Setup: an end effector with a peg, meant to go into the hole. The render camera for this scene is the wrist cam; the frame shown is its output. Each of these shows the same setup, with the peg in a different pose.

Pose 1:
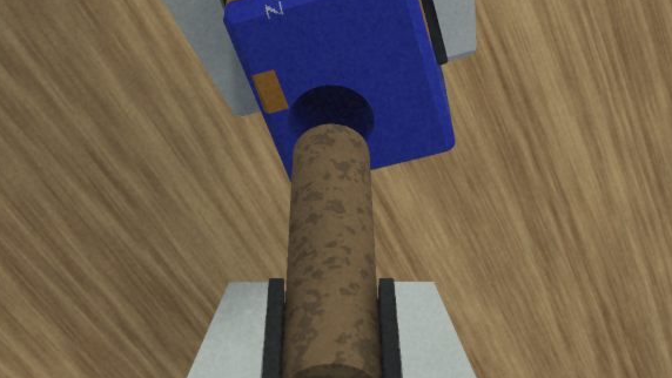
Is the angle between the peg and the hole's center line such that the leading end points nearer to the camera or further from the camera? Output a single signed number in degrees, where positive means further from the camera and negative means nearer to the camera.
0.0
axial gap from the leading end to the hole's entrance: 11.2 mm

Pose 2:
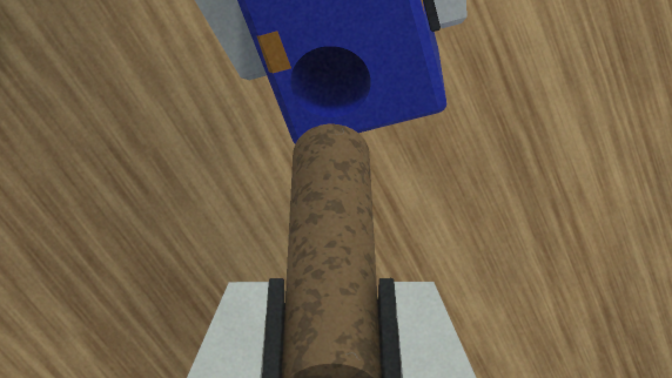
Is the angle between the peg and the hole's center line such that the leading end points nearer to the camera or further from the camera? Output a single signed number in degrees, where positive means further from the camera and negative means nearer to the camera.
-1.5
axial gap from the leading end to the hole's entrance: 28.0 mm
